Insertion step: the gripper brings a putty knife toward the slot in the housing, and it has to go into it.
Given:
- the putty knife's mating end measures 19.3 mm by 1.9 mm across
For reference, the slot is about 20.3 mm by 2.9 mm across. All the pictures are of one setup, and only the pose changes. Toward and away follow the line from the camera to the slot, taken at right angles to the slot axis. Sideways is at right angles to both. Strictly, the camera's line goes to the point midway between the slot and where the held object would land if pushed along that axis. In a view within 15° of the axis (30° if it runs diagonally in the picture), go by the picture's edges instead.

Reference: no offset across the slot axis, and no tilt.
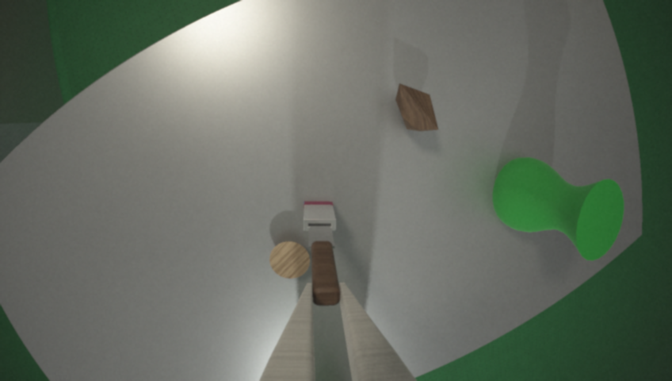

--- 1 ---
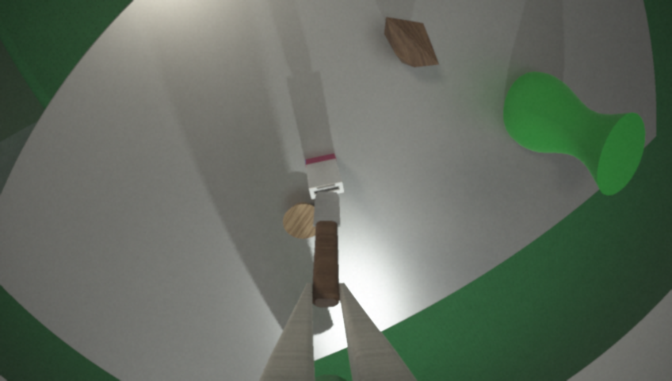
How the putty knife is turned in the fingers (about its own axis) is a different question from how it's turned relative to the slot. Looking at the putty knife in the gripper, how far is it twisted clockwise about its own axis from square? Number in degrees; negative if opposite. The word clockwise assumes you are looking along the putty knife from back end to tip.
-1
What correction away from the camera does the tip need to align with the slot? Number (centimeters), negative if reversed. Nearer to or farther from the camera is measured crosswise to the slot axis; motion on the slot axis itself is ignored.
0.0
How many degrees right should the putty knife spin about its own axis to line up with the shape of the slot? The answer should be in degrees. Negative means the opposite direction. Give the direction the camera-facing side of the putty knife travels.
-11
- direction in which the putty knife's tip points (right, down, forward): [-0.01, -0.55, 0.83]

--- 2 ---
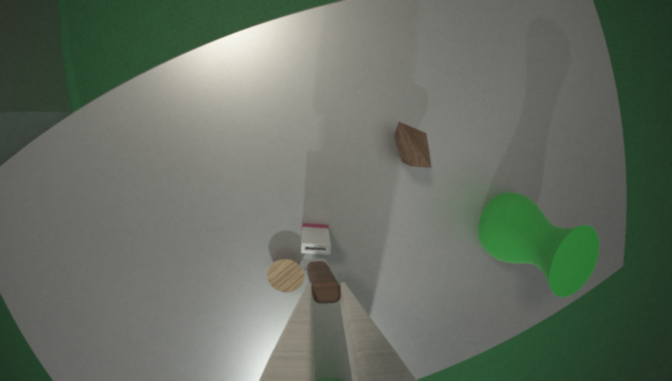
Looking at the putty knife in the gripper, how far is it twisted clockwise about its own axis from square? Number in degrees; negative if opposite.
0
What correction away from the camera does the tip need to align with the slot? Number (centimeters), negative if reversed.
0.2
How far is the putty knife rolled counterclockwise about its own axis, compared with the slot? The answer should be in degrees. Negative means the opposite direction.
4
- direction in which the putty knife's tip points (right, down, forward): [-0.14, 0.04, 0.99]

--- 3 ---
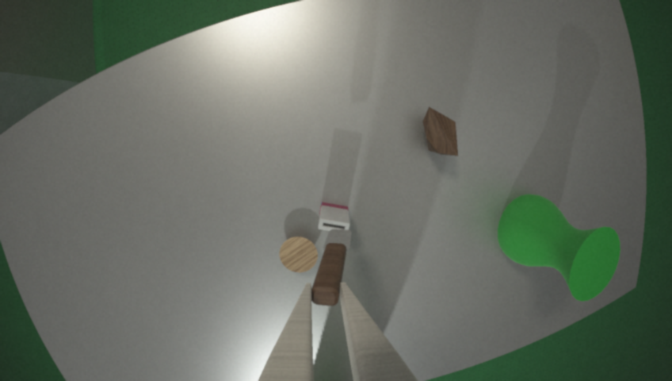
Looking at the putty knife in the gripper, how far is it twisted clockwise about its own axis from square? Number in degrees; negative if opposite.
0
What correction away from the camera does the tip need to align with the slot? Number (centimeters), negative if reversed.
0.4
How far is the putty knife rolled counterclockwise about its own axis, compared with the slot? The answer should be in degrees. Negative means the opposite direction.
9
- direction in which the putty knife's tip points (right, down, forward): [0.10, -0.22, 0.97]

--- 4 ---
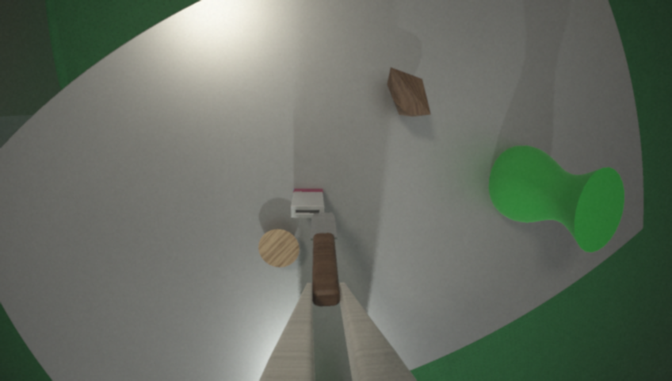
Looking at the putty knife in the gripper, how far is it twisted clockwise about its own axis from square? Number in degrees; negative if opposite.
-4
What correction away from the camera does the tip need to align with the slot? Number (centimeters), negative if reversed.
-0.1
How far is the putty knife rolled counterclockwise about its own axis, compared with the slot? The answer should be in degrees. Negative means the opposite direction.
4
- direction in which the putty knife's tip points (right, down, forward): [-0.05, -0.37, 0.93]

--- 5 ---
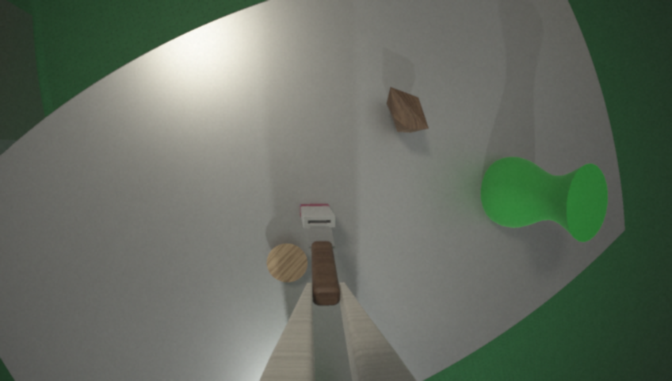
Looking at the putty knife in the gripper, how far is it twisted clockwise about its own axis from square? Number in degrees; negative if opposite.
0
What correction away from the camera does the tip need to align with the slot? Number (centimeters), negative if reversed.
-0.2
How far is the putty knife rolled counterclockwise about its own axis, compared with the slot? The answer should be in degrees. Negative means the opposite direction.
0
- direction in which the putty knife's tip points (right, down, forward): [-0.08, -0.26, 0.96]

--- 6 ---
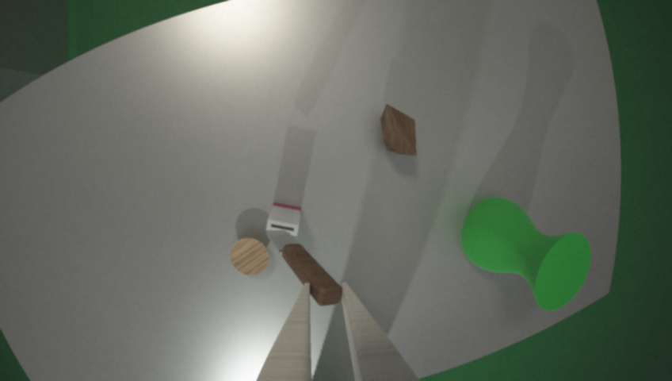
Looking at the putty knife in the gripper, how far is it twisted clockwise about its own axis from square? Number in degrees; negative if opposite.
8
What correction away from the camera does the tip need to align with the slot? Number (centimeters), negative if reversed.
0.1
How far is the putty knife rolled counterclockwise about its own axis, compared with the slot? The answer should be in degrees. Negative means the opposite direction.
3
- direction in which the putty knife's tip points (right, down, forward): [-0.44, -0.23, 0.87]

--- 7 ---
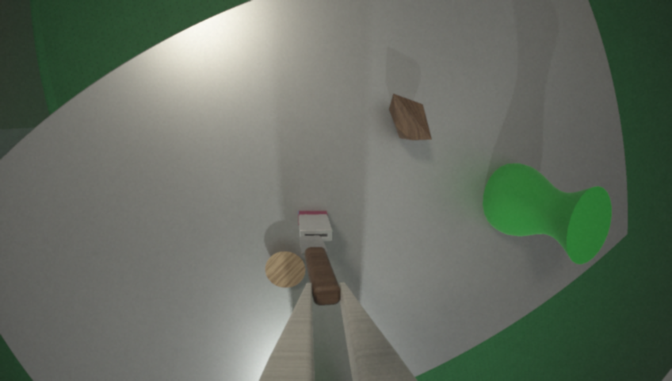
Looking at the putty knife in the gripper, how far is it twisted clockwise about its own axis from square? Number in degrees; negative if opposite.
0
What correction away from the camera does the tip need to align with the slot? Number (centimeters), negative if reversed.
0.2
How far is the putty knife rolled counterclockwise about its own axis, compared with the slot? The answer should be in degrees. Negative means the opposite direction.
0
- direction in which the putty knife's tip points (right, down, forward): [-0.16, -0.17, 0.97]
